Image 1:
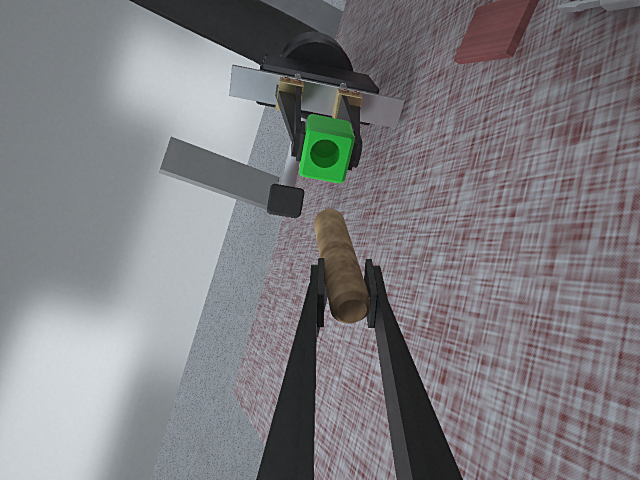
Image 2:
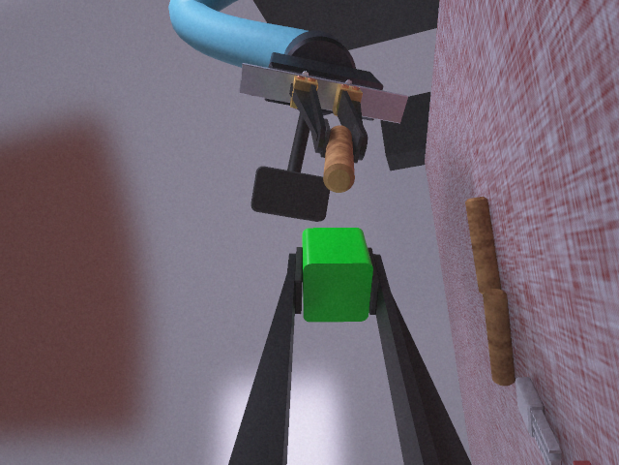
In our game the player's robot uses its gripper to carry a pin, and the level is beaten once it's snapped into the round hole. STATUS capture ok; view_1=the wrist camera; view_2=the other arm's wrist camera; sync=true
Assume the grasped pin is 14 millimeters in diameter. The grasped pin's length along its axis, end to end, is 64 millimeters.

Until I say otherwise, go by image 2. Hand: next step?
Tilt the pin's rear end 5° left, pivoting on its tip. Shift the pin 9 mm left and 20 mm to the far side. Then guide it straight in.
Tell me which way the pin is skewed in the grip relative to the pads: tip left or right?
left
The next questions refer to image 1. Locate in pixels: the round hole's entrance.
(324, 153)
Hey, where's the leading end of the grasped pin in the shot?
(328, 220)
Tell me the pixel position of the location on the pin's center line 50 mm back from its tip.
(345, 286)
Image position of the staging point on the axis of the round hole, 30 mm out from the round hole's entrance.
(326, 177)
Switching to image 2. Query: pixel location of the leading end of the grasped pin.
(338, 180)
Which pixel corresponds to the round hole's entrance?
(328, 256)
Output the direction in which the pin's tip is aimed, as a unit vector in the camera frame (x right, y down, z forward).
[-0.07, 0.50, -0.87]
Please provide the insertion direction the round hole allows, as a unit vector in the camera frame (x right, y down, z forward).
[0.03, 0.51, -0.86]
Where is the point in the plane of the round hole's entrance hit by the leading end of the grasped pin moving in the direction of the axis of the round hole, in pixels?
(345, 209)
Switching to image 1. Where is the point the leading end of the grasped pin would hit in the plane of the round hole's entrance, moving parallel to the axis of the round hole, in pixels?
(327, 195)
